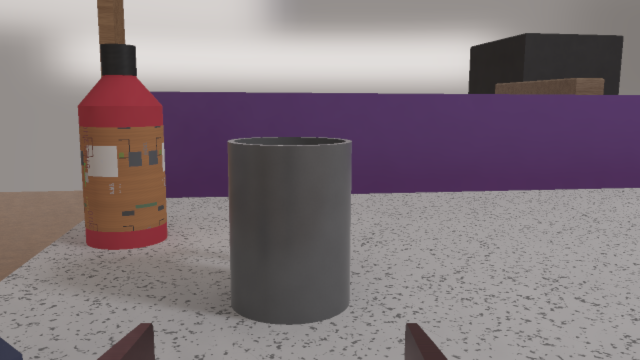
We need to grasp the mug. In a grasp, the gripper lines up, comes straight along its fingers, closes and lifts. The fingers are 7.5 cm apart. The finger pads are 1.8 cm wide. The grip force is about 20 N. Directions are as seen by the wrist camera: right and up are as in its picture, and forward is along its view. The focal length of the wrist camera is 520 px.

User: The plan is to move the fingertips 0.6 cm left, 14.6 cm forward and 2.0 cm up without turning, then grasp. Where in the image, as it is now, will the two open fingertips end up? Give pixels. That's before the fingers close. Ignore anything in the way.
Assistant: (223, 232) and (352, 232)

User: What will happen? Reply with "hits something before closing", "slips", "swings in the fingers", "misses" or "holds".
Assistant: holds

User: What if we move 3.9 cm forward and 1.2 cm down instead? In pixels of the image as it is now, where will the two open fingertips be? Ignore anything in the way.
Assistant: (187, 346) and (387, 346)

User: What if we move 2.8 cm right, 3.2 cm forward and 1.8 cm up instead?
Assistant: (261, 270) and (468, 270)
